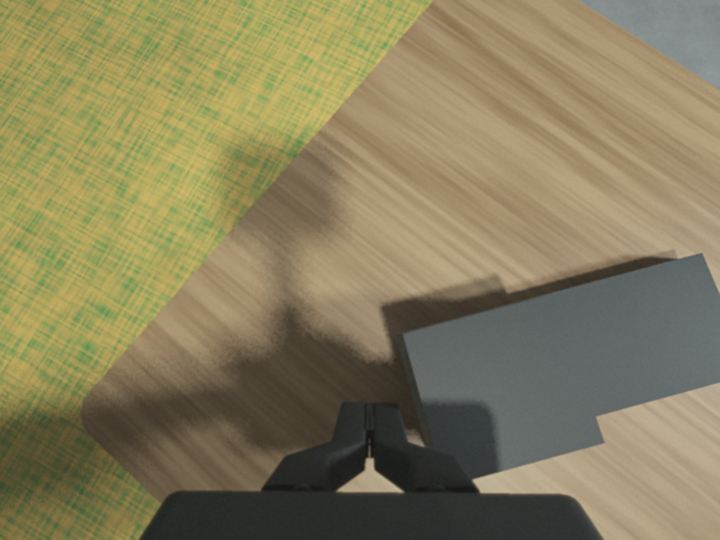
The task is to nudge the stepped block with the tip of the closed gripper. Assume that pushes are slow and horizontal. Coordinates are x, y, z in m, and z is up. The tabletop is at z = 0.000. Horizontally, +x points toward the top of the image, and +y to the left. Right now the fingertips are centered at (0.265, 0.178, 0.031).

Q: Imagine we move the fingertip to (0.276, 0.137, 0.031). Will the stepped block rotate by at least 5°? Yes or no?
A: No

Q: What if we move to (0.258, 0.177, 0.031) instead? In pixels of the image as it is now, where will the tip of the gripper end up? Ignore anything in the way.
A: (371, 435)

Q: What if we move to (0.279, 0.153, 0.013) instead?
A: (427, 374)
